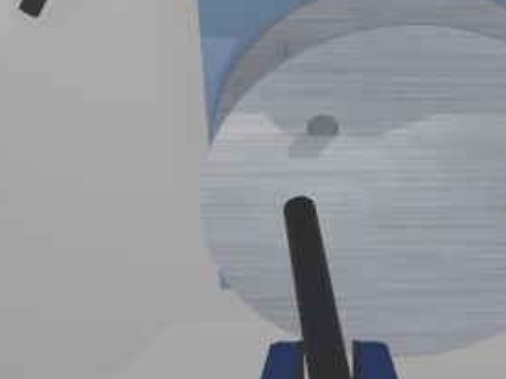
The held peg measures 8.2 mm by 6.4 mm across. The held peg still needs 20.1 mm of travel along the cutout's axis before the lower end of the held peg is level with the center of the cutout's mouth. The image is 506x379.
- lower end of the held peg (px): x=299, y=209
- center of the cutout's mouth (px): x=322, y=128
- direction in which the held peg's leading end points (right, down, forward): [-0.13, -0.49, 0.86]
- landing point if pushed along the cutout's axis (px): x=300, y=164
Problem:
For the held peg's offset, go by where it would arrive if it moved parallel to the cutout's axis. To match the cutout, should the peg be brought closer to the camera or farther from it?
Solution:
Closer
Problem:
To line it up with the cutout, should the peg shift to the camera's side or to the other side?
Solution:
the camera's side
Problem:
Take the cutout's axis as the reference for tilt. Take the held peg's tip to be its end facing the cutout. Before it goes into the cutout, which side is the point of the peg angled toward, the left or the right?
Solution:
It's angled toward the left.
